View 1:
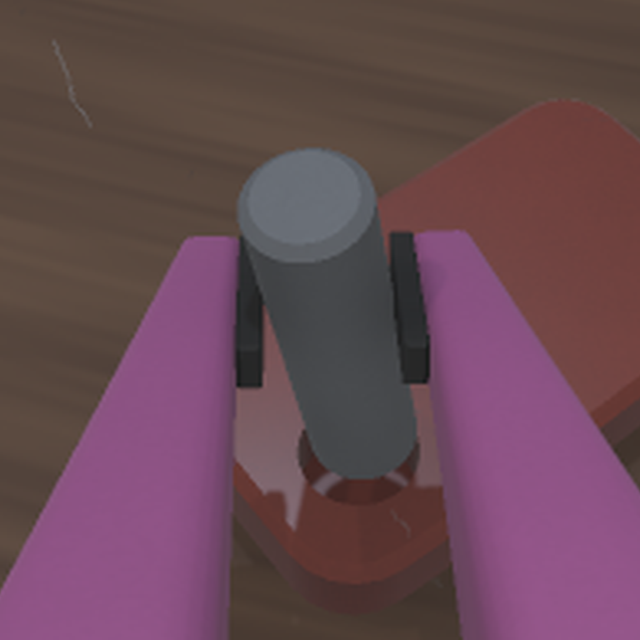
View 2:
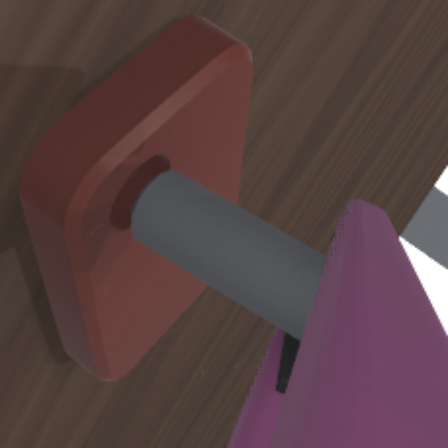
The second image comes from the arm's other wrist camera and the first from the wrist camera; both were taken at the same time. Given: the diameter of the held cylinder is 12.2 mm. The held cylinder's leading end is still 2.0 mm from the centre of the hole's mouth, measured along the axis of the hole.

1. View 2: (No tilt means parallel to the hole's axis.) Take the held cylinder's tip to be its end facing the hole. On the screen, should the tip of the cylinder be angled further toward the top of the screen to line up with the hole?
Yes

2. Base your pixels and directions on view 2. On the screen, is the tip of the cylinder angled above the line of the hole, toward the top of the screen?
No
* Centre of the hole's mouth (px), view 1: (358, 451)
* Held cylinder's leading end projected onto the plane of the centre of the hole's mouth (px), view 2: (142, 195)

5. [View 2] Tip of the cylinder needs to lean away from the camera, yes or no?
No

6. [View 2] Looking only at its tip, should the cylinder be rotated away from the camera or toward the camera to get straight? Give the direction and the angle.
Toward the camera, 6°
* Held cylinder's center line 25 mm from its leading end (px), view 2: (283, 281)
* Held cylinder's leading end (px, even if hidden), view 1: (364, 435)
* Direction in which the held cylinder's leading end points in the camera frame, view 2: [-0.84, -0.49, 0.22]
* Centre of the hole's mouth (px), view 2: (140, 193)
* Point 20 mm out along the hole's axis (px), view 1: (361, 361)
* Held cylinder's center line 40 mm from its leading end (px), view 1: (317, 250)

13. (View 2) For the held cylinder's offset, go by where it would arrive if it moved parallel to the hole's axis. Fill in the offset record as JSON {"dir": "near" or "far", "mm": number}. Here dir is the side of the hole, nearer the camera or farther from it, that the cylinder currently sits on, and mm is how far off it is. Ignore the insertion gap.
{"dir": "far", "mm": 1.2}

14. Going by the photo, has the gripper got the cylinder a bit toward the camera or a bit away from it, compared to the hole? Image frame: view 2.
A bit away from the camera, 1.2 mm.
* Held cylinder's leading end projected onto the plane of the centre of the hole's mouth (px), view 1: (364, 443)
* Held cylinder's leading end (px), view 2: (151, 202)
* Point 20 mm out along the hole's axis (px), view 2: (241, 267)

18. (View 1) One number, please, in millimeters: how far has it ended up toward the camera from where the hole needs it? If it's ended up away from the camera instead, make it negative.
-1.0 mm

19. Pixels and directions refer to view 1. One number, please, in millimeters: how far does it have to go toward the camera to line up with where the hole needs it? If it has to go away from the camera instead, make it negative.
+1.0 mm

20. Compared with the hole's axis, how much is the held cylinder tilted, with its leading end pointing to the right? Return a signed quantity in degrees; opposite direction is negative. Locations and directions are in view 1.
+7

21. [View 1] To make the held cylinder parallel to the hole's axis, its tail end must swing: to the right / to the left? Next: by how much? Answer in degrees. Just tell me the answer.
Right, 7°
